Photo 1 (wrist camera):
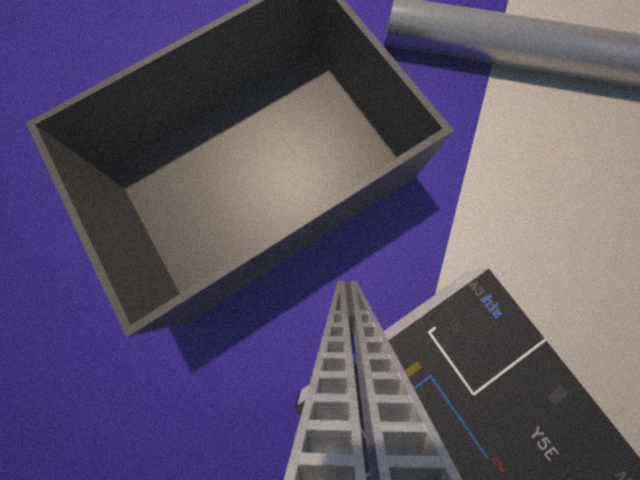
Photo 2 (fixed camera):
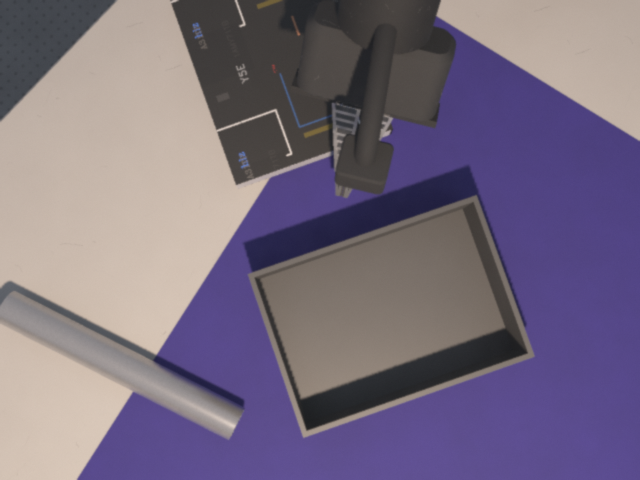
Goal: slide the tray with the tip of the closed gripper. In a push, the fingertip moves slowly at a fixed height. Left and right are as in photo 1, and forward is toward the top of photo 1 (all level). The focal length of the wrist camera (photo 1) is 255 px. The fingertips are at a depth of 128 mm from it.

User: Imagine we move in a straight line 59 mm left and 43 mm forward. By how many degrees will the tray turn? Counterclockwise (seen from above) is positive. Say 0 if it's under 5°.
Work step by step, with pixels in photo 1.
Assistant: The push goes from [346, 289] to [236, 208].
In photo 1, it goes mostly left.
The center of mass is at [253, 160]. Projected to the push's height, it's at [239, 135].
The push's line passes below the center of mass.
Pushing left, below the center of mass, turns it clockwise.
Answer: -14

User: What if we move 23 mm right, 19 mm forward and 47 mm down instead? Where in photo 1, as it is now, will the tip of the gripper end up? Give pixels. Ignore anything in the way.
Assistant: [373, 260]

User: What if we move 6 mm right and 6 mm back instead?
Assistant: [359, 301]

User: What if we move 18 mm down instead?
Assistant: [344, 289]

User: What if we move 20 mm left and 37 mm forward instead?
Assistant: [307, 218]

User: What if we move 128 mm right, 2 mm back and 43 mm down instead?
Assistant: [538, 292]

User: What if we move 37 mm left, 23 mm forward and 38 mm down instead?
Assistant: [286, 253]
